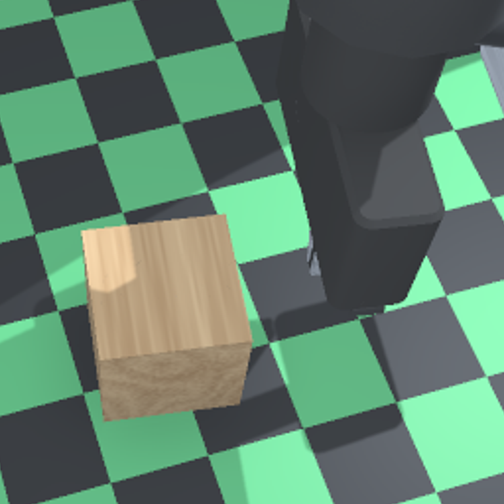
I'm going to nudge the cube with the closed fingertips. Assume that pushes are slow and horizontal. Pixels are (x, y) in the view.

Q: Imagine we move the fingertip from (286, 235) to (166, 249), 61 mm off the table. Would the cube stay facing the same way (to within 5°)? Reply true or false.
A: false
